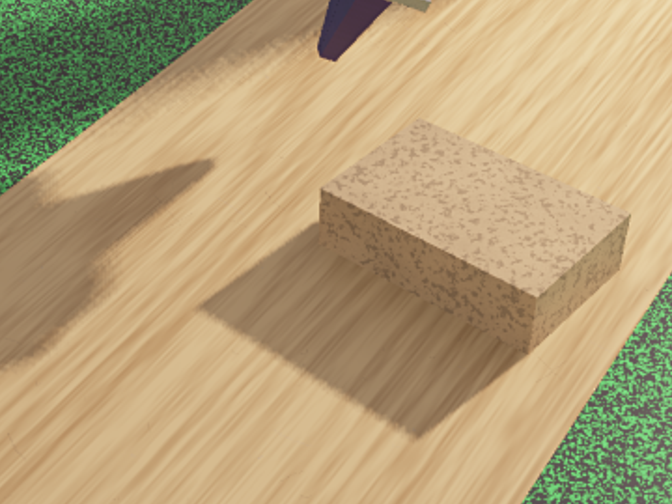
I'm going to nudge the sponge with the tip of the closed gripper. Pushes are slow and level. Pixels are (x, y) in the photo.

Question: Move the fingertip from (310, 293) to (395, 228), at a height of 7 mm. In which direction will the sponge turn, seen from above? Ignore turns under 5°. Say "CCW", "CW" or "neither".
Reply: CW
